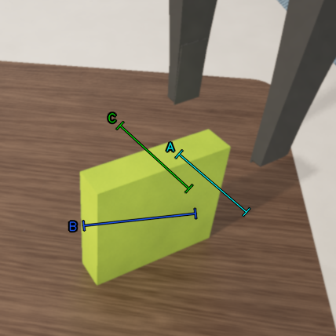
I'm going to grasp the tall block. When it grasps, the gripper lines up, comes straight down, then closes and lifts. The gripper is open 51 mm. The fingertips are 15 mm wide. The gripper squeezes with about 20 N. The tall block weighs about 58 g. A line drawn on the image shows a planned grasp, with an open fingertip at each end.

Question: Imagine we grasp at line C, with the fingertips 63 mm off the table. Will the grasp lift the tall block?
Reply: No
